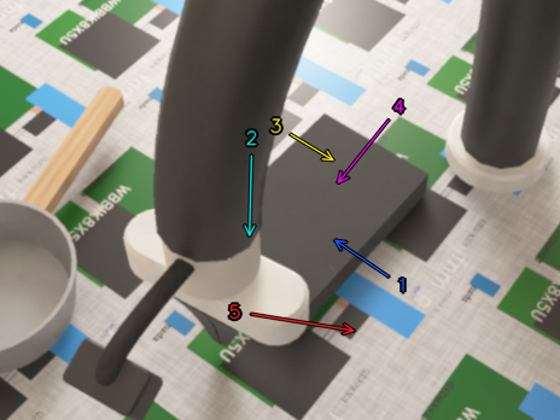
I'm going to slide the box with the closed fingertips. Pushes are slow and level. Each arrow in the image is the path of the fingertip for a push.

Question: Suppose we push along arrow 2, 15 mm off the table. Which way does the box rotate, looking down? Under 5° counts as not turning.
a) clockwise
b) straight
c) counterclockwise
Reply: c
